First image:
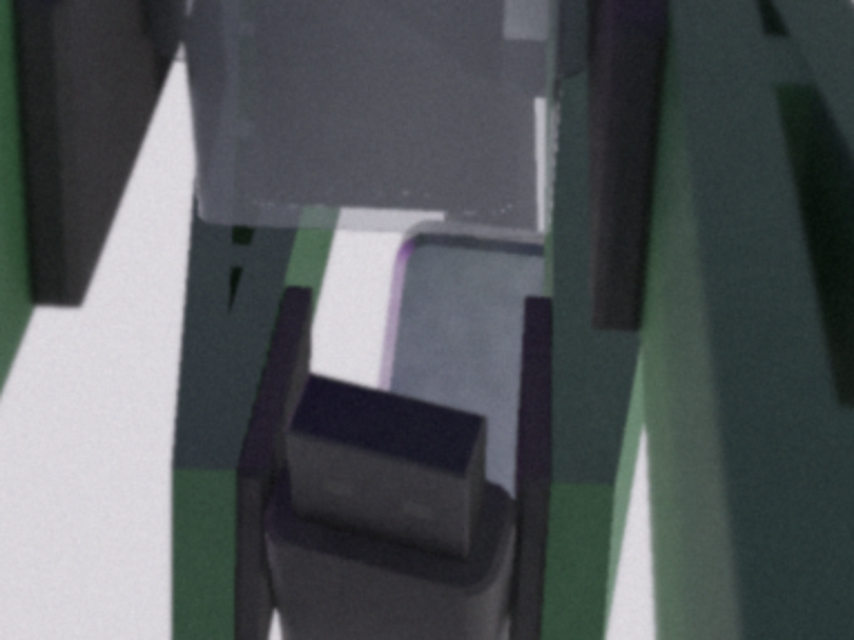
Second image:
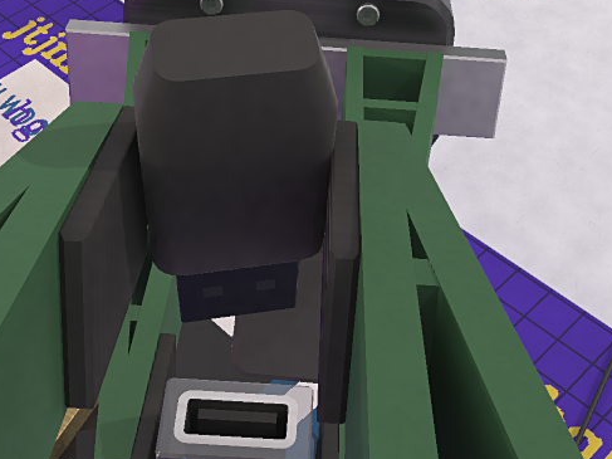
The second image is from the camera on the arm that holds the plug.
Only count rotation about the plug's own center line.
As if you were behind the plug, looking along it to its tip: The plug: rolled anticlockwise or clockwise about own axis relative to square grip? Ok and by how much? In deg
anticlockwise, 13°
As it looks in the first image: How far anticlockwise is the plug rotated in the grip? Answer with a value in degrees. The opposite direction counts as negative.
-13
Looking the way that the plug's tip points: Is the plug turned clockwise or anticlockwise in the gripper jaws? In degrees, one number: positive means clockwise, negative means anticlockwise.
-13
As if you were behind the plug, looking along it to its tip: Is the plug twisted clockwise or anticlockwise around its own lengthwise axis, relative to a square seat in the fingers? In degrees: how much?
anticlockwise, 13°
